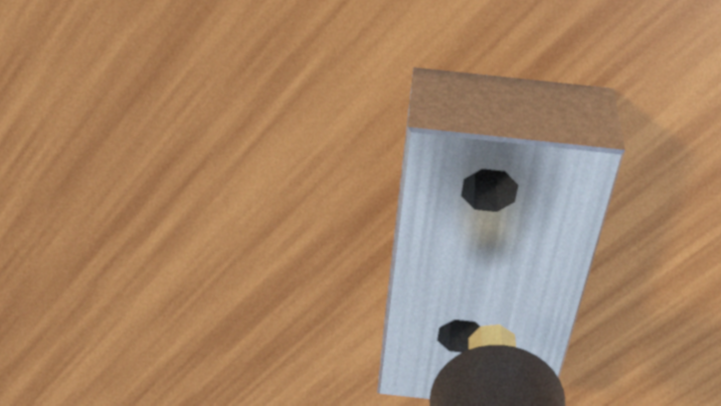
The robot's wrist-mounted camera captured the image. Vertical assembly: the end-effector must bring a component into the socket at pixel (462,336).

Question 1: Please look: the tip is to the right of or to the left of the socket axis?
right
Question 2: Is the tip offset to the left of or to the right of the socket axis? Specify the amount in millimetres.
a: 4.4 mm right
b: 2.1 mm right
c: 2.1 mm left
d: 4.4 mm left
a
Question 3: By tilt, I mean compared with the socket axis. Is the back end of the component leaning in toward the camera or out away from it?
toward
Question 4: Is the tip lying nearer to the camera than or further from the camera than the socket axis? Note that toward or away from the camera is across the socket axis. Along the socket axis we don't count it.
nearer
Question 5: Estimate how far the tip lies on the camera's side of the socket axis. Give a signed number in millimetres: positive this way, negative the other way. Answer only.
9.5
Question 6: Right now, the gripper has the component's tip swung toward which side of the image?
Left
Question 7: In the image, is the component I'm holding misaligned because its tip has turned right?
No
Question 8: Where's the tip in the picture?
(492, 342)
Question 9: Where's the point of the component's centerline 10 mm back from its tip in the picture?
(496, 392)
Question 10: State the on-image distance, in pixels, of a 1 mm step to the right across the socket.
6.6
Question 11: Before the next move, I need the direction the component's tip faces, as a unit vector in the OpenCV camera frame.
[0.05, -0.47, 0.88]
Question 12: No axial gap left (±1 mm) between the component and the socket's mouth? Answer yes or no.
no
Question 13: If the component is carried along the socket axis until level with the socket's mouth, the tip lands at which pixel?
(491, 293)
